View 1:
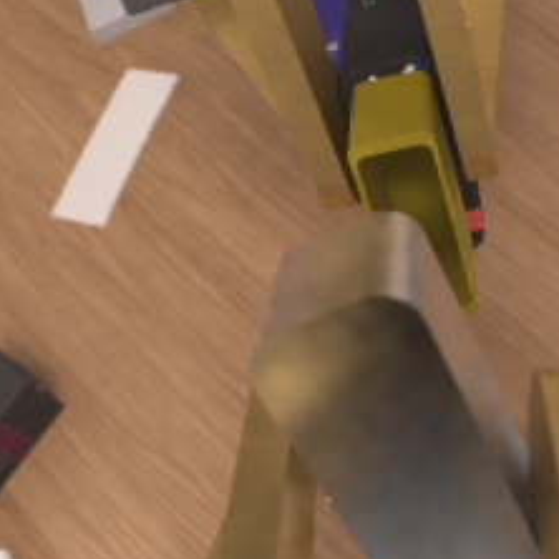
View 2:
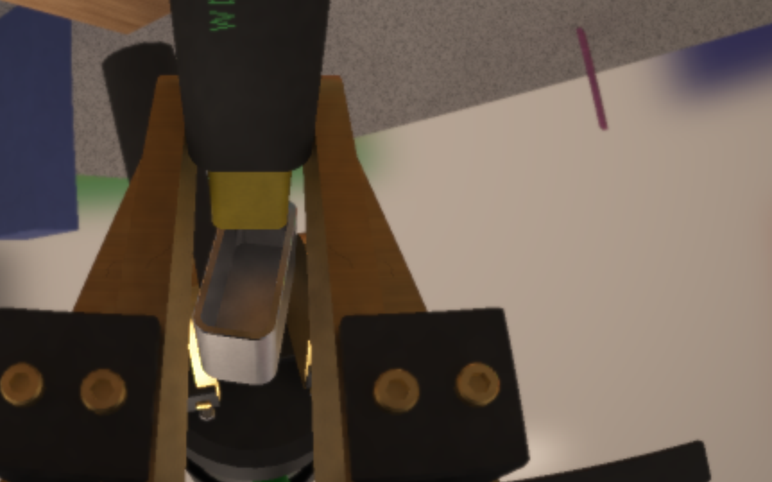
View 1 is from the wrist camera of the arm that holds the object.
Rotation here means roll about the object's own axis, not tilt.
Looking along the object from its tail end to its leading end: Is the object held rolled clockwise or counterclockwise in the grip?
counterclockwise
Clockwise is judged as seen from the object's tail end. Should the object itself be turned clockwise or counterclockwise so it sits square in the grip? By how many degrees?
clockwise, 22 degrees
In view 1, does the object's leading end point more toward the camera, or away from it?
away
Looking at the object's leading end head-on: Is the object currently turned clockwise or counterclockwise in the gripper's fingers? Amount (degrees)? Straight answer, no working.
clockwise, 22 degrees
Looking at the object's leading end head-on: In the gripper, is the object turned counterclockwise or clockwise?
clockwise
